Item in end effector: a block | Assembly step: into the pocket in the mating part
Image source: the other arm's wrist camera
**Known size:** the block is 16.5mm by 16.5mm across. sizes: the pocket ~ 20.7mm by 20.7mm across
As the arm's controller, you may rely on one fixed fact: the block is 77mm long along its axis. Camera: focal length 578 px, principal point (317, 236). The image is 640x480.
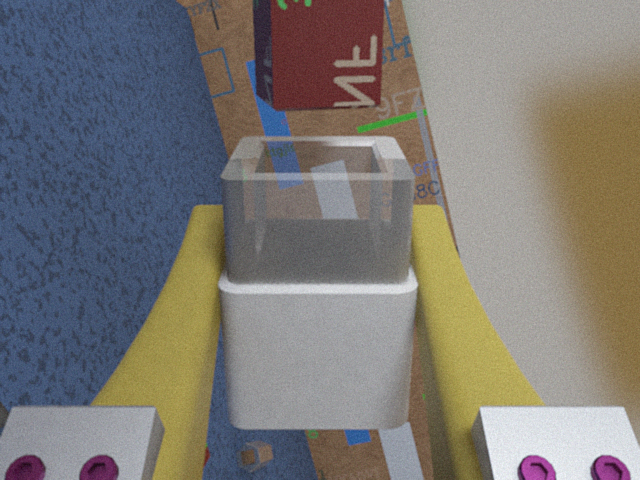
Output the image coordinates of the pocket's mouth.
(317, 155)
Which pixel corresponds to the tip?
(314, 102)
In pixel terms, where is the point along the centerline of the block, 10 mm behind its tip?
(314, 37)
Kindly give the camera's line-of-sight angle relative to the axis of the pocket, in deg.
76
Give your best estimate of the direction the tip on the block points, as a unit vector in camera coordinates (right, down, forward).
[0.00, 0.93, 0.36]
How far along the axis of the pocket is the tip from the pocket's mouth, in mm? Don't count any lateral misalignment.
9.9 mm
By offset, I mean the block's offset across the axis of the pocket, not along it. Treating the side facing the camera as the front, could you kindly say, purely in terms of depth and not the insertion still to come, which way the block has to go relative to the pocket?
Toward the back
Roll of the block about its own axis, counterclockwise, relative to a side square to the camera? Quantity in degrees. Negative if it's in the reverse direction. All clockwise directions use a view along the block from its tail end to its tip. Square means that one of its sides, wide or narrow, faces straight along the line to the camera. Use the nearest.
+14
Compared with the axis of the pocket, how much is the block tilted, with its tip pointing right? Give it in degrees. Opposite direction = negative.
0
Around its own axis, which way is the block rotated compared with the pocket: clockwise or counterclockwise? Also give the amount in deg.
15° counterclockwise
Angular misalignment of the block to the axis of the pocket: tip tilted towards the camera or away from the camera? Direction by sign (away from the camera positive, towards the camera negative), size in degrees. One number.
-1
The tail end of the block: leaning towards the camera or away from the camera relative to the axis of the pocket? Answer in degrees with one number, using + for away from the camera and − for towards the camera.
+1
